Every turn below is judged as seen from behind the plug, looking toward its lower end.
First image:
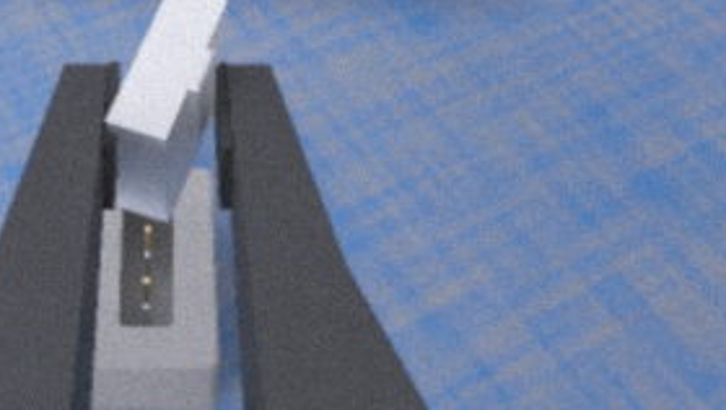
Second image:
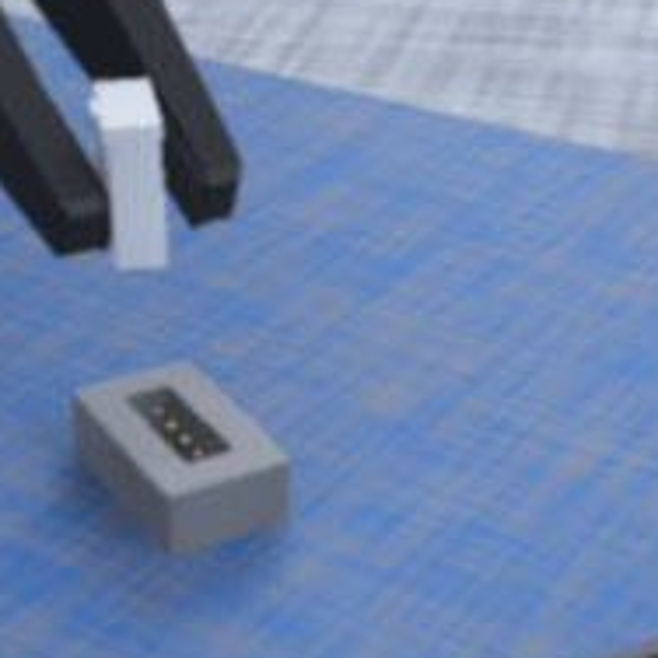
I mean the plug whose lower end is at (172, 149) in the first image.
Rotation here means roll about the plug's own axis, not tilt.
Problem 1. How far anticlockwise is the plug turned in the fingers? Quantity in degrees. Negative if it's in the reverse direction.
-21
